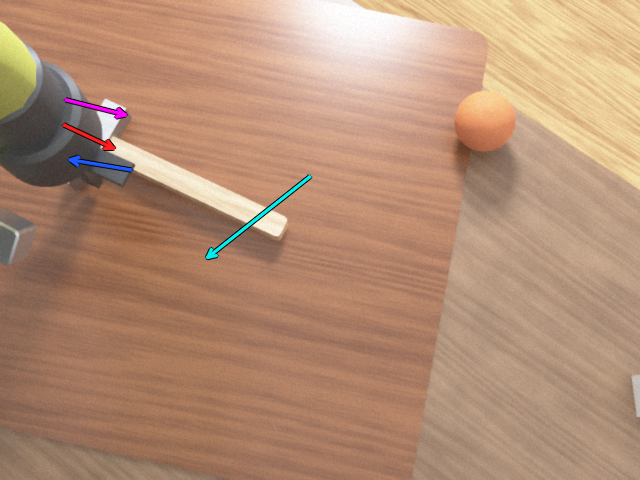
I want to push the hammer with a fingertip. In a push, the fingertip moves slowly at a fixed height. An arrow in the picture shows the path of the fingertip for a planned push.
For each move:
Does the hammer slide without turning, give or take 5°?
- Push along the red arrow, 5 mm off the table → Yes
